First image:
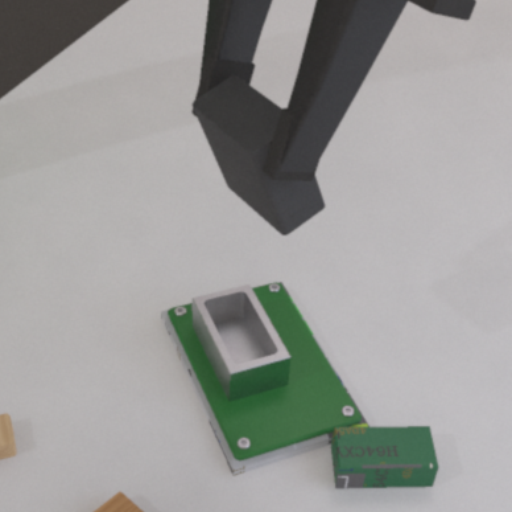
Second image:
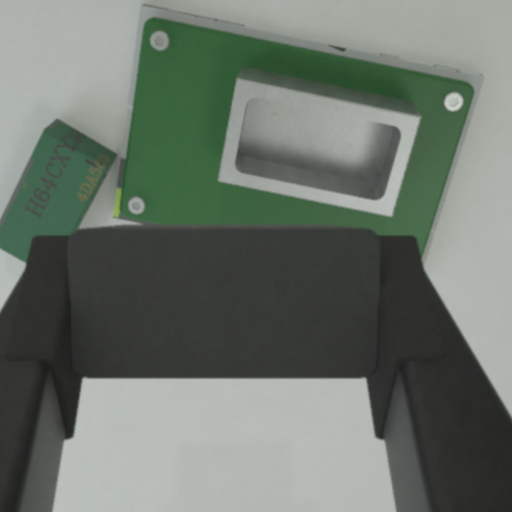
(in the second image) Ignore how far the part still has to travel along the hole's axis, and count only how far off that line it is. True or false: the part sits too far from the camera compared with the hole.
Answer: True

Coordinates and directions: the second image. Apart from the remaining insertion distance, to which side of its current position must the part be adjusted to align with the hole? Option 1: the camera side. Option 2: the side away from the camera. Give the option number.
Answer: 1

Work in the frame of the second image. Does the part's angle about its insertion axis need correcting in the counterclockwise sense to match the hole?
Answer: No.

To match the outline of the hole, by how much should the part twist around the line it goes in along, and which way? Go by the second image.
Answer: Clockwise, 11°.

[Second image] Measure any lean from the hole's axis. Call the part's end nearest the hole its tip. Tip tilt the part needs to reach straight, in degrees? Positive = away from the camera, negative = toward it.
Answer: -20°

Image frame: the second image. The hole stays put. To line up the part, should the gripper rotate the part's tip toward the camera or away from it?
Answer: Rotate the tip 20° toward the camera.

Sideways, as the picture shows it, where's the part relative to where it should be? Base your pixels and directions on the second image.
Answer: Too far left

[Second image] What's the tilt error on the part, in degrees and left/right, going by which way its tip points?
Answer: 4° left
